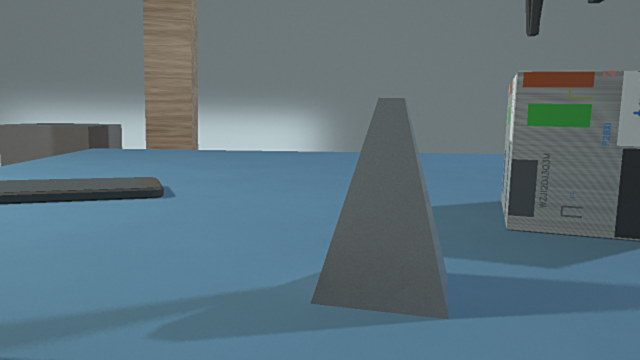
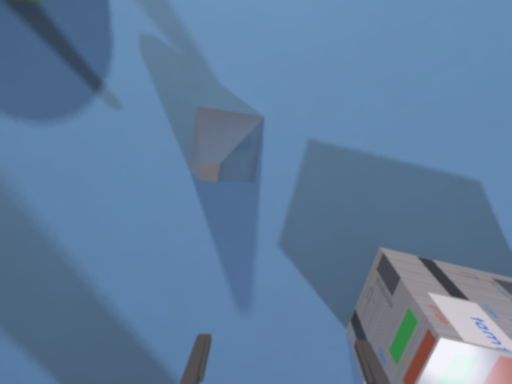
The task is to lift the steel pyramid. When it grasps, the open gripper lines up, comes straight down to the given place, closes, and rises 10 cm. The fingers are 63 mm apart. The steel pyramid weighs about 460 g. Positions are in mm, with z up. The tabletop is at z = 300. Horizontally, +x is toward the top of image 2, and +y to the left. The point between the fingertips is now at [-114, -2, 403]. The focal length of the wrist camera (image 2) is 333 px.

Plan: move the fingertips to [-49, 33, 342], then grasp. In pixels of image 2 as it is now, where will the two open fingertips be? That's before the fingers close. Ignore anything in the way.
[162, 161] and [274, 164]

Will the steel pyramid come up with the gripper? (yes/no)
yes

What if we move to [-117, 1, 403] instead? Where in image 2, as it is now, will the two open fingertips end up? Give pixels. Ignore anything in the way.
[206, 342] and [347, 347]

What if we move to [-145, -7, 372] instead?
[232, 341] and [344, 346]
